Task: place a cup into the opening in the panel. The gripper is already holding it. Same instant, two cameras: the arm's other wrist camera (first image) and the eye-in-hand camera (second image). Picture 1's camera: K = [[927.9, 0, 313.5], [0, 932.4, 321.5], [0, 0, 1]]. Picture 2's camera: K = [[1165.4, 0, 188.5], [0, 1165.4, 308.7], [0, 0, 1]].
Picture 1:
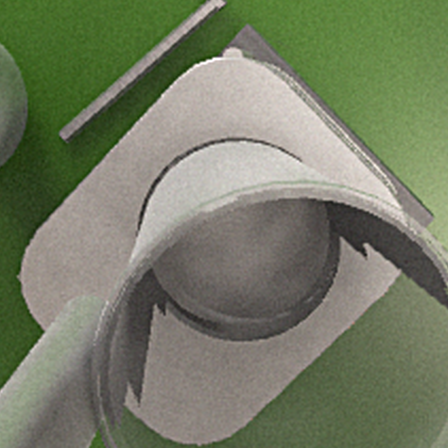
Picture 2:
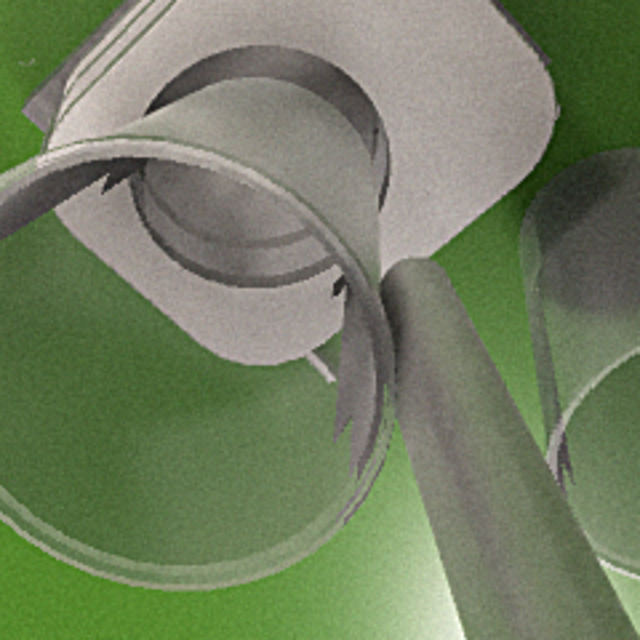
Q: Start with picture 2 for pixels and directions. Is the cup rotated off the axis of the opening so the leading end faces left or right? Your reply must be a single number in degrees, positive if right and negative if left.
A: +11.6
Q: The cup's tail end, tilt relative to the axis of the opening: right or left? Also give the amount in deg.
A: Left, 11.6°
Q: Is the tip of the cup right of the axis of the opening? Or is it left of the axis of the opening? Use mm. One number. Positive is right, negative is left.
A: -1.2
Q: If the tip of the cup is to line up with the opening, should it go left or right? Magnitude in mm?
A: Right, 1.2 mm
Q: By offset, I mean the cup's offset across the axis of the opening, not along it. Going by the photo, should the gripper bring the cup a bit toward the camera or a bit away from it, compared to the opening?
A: A bit toward the camera, 2.1 mm.
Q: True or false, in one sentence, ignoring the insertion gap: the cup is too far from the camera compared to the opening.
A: True, it is too far from the camera.
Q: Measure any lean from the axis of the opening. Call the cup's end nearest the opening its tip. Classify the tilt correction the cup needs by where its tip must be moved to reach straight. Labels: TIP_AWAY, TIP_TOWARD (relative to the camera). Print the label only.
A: TIP_TOWARD
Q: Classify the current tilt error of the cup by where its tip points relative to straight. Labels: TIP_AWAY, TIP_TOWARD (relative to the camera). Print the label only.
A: TIP_AWAY
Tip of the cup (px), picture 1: x=239, y=237
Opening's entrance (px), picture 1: x=238, y=242
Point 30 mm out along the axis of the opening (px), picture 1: x=221, y=267
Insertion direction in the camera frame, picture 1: [0.04, -0.25, 0.97]
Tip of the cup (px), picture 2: x=256, y=198
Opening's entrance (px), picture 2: x=259, y=173
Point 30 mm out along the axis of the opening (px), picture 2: x=268, y=244
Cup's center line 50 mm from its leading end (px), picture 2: x=196, y=298
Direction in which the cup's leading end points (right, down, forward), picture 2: [0.22, -0.37, 0.90]
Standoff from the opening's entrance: 6.3 mm
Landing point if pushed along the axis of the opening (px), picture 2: x=254, y=184
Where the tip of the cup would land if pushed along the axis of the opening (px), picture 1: x=242, y=233
